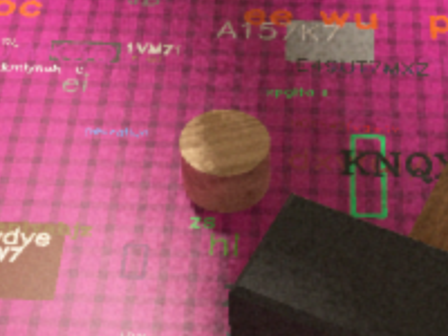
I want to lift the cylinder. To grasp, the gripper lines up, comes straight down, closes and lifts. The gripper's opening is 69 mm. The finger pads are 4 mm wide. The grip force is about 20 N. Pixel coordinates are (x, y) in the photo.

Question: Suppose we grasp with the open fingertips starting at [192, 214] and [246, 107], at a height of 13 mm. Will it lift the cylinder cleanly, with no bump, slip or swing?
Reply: Yes.
